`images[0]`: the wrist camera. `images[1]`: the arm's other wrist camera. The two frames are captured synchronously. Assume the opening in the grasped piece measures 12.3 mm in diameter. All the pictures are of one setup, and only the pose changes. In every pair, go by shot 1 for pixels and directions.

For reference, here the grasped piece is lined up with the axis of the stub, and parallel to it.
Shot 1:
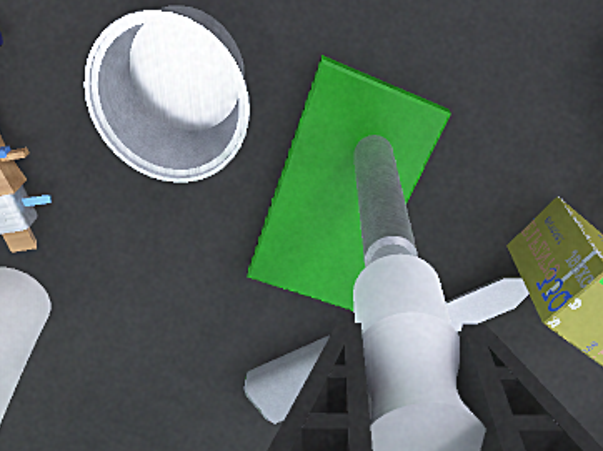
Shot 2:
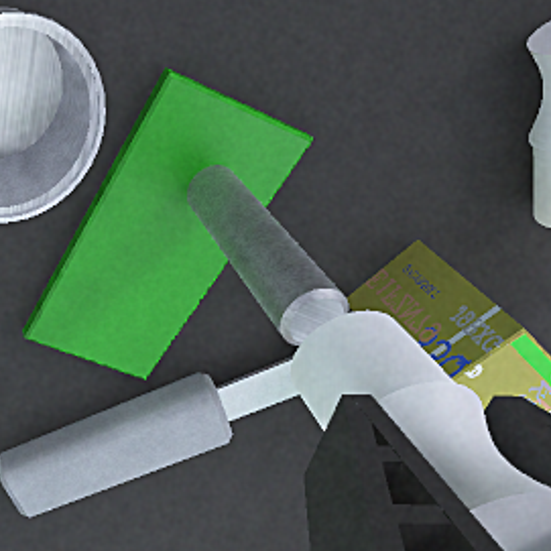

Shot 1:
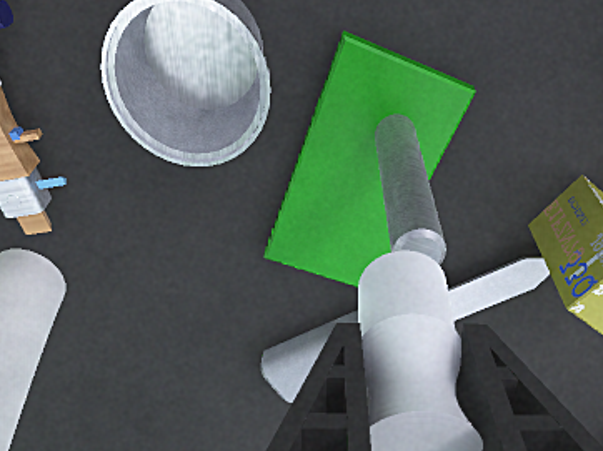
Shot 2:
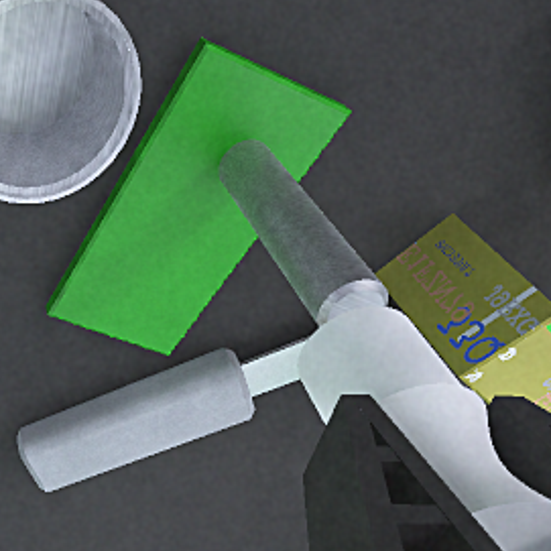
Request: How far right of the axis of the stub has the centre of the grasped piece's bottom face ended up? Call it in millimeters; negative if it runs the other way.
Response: -5
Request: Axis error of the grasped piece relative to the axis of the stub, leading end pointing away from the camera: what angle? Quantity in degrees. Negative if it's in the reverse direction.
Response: 1.3
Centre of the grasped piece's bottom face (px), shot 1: (401, 287)
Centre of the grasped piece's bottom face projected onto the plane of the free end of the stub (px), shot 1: (397, 257)
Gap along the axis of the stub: 11 mm

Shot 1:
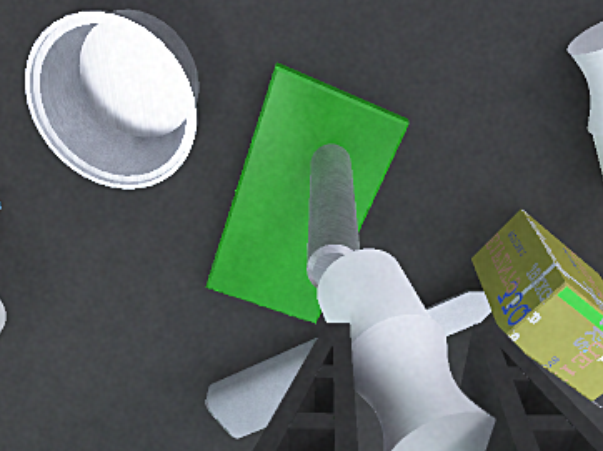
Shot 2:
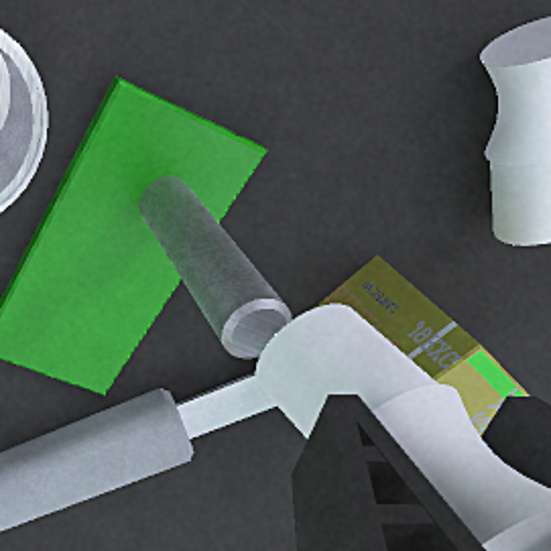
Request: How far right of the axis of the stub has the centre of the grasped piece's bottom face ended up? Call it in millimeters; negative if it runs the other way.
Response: 5
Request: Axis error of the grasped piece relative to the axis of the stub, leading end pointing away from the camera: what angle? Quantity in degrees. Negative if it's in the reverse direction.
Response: -8.1
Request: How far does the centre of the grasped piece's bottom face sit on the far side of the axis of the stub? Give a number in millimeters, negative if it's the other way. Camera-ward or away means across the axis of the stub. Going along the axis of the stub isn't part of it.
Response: 0
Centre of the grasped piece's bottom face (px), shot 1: (359, 285)
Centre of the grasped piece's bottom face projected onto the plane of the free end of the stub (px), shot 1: (357, 268)
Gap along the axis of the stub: 7 mm
